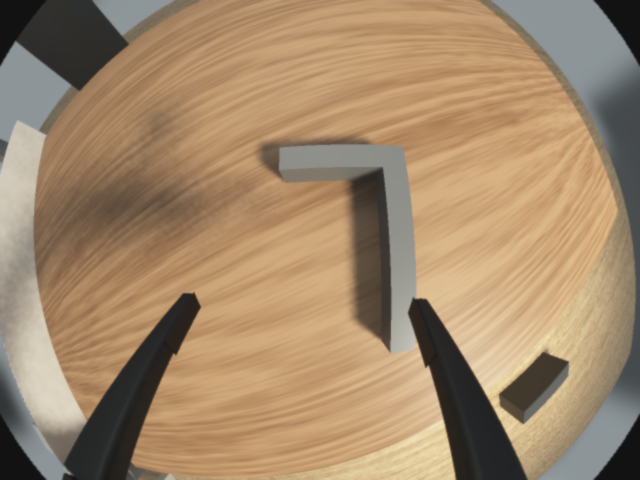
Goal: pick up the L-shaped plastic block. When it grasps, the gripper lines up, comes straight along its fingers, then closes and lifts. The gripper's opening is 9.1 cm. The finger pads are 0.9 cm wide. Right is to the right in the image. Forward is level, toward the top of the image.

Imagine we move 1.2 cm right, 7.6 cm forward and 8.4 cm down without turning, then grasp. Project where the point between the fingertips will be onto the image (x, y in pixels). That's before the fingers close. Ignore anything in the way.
(327, 189)

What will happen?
A finger hits the L-shaped plastic block on the way in.
